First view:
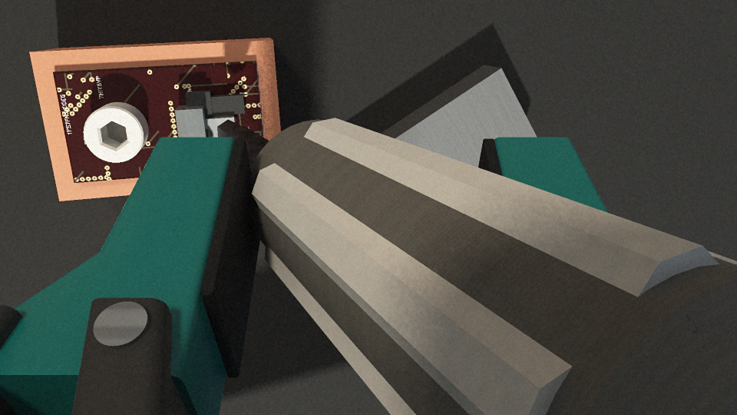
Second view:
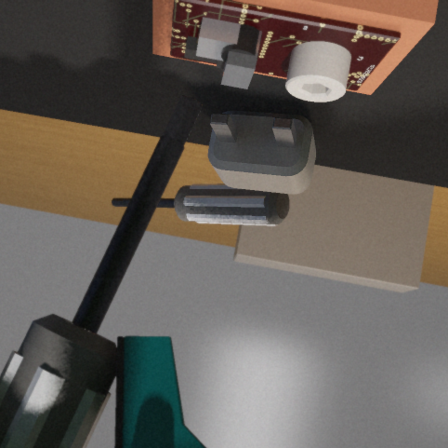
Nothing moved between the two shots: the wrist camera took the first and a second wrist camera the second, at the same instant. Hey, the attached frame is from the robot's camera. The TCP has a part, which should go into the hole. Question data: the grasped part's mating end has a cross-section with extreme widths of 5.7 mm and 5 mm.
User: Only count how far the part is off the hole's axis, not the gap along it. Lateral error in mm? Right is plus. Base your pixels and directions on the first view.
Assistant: 25.6 mm
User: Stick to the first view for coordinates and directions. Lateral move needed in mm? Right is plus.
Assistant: -25.6 mm
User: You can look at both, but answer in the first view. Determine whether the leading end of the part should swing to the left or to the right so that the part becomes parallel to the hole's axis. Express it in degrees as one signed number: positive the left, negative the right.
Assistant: -13.9
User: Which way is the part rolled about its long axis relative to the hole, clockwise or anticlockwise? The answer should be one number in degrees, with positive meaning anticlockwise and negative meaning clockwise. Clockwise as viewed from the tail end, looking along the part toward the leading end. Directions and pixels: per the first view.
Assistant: -2.4
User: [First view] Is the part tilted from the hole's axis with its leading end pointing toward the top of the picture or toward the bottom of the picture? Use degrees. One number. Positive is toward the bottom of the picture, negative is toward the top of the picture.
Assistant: +0.5
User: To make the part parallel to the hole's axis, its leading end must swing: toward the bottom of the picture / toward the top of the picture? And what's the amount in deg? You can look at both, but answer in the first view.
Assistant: up, 0.5 deg
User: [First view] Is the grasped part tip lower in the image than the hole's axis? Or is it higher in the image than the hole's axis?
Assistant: higher
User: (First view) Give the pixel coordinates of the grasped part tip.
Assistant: (228, 132)
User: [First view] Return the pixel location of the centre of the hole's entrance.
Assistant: (113, 135)
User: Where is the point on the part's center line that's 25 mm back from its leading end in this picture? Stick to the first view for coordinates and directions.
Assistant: (258, 152)
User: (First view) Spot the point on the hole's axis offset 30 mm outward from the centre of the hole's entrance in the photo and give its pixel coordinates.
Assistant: (79, 164)
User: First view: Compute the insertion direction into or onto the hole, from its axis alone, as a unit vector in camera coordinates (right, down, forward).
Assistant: [-0.18, -0.29, 0.94]
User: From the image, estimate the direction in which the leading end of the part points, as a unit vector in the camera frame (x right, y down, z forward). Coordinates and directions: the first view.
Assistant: [-0.41, -0.26, 0.87]
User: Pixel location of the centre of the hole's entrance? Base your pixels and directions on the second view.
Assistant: (314, 90)
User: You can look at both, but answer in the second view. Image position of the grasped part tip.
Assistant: (191, 101)
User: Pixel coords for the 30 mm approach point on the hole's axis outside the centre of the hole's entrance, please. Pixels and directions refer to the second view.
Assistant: (291, 224)
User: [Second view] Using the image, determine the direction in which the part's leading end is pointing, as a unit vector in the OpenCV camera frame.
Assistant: [0.42, -0.90, 0.10]
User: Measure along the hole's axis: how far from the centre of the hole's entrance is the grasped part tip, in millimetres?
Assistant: 7.6 mm
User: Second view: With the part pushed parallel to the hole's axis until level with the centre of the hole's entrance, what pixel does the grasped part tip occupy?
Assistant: (198, 68)
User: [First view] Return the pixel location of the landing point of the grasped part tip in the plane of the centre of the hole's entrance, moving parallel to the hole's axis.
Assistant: (229, 126)
